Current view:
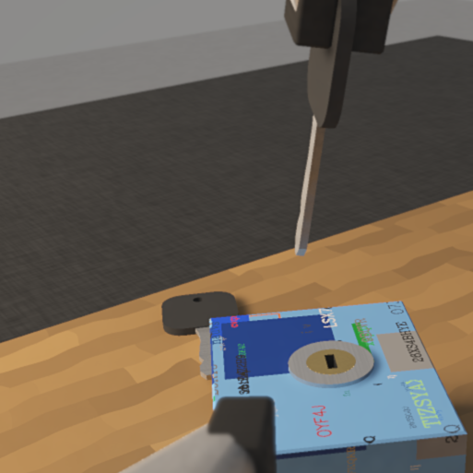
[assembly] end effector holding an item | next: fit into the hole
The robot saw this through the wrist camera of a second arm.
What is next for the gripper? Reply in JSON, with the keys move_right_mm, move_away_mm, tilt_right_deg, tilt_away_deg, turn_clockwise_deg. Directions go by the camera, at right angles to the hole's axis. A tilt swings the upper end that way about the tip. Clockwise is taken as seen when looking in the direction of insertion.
{"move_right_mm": 6.4, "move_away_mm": 0.4, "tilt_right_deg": -10, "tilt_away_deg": 6, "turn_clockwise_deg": 1}
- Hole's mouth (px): [330, 361]
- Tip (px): [299, 253]
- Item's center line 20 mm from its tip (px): [311, 173]
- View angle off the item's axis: 61.1 degrees
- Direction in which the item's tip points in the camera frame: [-0.14, 0.80, 0.58]
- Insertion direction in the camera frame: [0.03, 0.87, 0.50]
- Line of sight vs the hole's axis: 59.4 degrees
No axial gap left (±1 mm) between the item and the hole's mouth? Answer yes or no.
No
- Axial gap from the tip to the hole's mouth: 29 mm
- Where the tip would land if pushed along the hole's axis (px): [304, 363]
